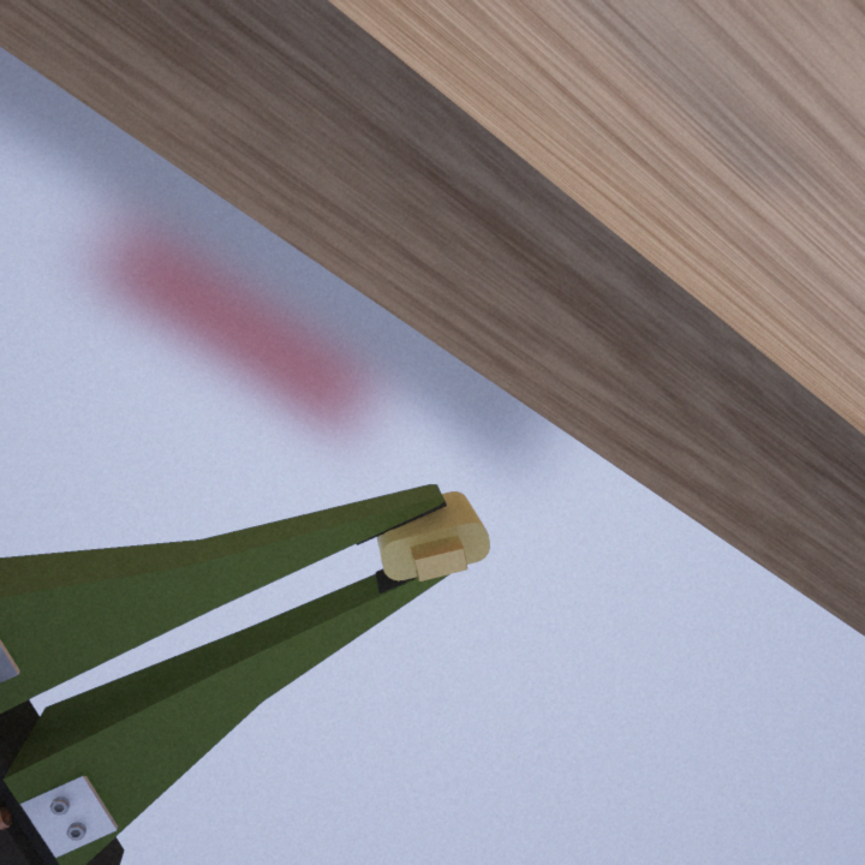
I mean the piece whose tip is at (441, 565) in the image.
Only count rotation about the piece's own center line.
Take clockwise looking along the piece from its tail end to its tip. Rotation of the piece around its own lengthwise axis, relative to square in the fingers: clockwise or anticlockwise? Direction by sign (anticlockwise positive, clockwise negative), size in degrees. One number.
11
